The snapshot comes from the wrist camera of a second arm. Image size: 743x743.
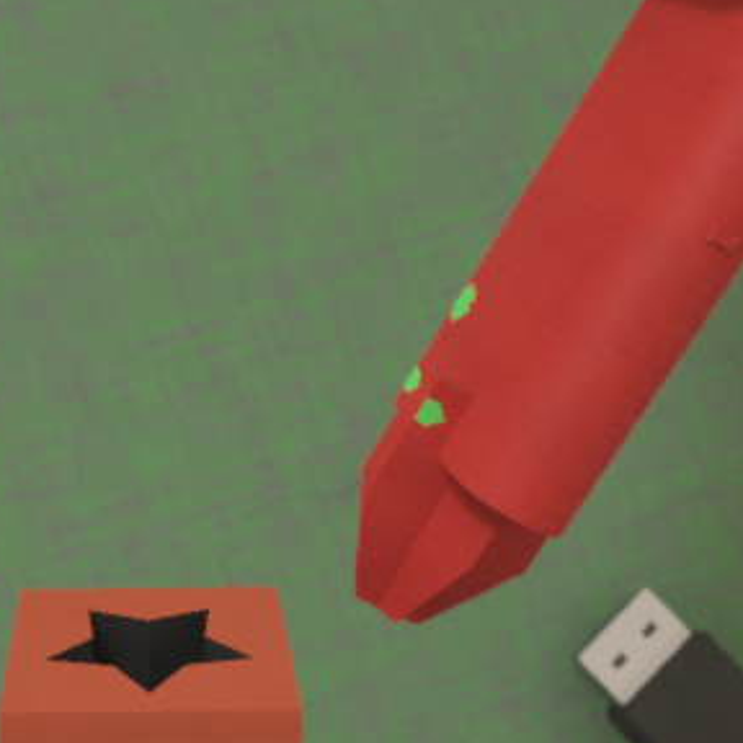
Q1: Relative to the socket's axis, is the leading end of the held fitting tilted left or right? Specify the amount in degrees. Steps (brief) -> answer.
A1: Leading end at (382,604)
20 mm back along its center line: (624,228)
If it were straight, that would be at (398,171)
The difference has a component of 232.6 px right
At about 23.73 px/mm, that's 232.6 / 23.73 = 9.8 mm
Its tail end leans asin(9.8 / 20) = 29° that way, so its leading end points left
Answer: 29° left
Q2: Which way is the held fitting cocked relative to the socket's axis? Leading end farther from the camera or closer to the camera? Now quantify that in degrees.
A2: 3° closer
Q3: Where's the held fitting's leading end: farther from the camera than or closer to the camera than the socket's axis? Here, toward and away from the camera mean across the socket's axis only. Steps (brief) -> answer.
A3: Leading end at (382,604), socket at (148,644)
Gap along the axis ≈ 1.1 mm
Pushed straight in, it lands at (382,625)
Its miss has a component of 24.6 px farther from the camera
Scale that way ≈ 9.07 px/mm
Offset = 24.6 / 9.07 = 2.7 mm
Answer: Farther
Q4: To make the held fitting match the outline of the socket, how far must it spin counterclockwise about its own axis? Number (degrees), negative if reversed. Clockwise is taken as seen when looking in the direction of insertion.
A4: -10
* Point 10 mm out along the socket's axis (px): (146,435)
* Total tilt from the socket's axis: 29°
